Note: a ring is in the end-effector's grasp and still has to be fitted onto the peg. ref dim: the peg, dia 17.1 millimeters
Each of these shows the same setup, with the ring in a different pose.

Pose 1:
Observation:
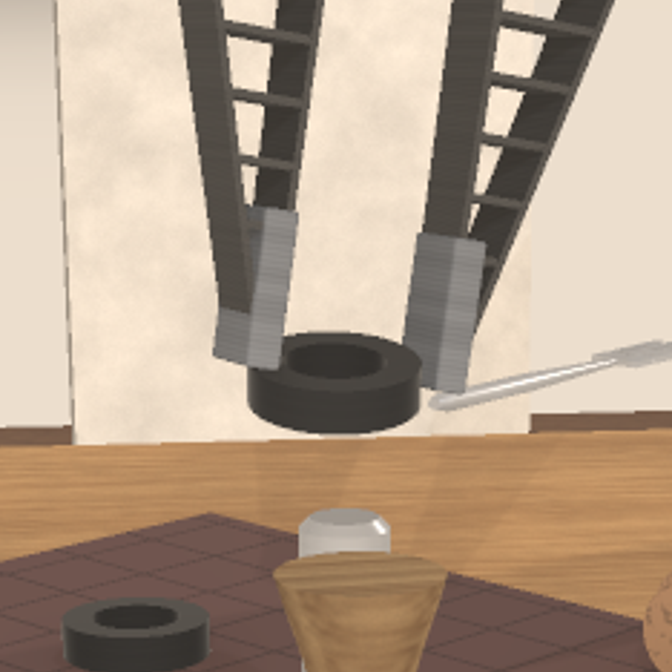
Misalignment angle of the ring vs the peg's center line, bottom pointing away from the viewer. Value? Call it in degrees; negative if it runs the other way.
9.0
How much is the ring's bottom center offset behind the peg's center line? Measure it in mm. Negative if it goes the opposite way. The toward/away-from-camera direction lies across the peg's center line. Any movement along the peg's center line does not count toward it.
-1.3
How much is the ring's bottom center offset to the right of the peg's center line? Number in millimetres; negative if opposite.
-1.6
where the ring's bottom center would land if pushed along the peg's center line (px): [335, 518]
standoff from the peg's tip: 21.7 mm

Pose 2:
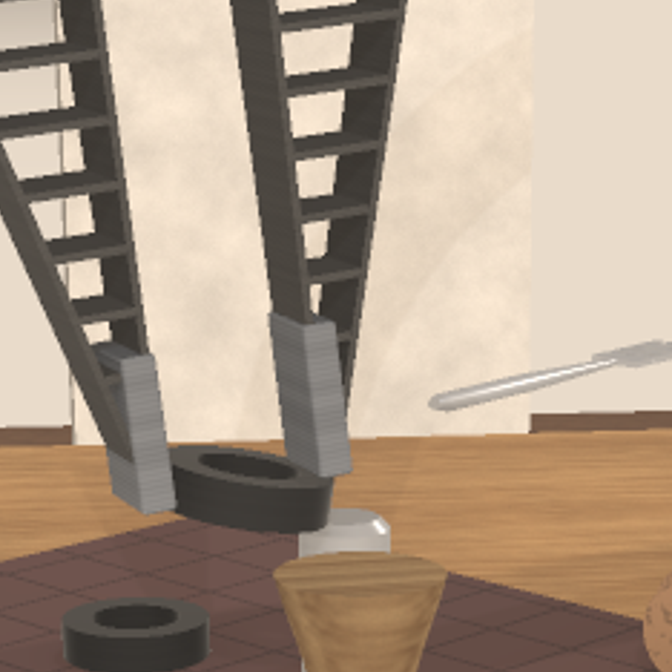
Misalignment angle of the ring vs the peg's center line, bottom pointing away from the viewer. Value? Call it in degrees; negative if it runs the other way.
-1.8
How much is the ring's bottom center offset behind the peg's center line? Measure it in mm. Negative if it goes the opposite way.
-10.4
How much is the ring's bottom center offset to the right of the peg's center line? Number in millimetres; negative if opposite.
-18.9
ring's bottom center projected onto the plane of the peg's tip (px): [242, 531]
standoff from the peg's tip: 3.8 mm

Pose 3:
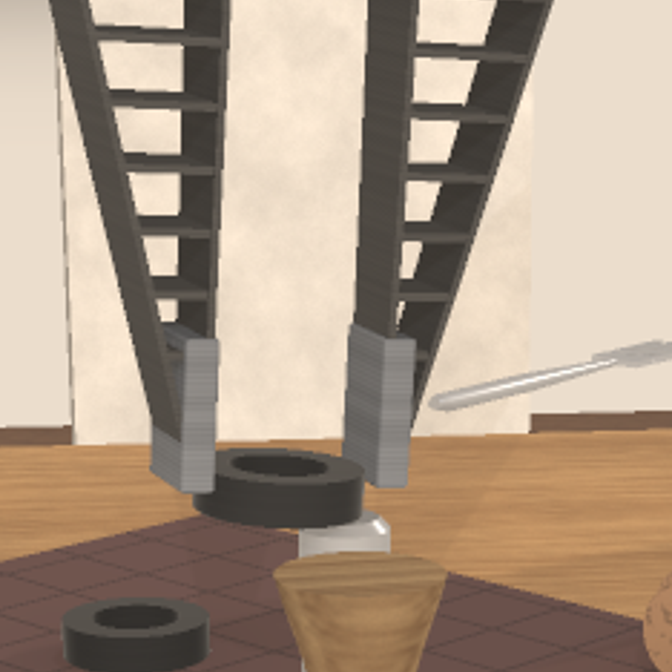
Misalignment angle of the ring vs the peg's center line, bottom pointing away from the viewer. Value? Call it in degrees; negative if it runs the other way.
-1.2
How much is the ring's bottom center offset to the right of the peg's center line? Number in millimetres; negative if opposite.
-12.4
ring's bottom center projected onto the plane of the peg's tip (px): [277, 515]
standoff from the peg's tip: 1.2 mm
